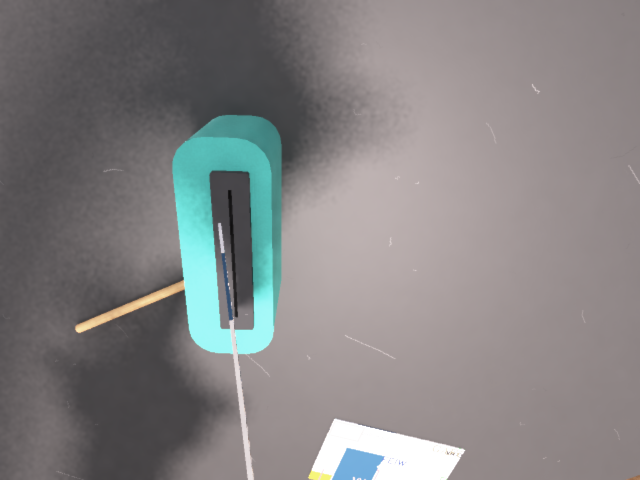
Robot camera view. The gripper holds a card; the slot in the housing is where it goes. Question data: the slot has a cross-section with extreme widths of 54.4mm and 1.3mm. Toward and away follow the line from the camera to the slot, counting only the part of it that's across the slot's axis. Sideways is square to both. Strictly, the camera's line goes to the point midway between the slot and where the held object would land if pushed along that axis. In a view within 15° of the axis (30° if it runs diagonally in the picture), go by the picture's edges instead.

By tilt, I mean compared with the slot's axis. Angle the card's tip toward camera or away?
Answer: away
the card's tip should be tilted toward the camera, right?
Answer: no
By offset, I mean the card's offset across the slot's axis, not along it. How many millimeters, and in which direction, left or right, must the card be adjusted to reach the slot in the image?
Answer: 1.9 mm, left
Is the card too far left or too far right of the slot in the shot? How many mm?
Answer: Right, 1.9 mm
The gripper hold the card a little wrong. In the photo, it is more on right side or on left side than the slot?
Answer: Right side
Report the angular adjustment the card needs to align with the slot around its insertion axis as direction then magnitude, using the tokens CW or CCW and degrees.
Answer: CW 2
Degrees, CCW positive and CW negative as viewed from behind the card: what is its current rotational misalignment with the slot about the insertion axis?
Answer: 2°
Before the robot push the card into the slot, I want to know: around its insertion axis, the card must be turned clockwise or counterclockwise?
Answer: Clockwise
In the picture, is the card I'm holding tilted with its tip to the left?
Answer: Yes
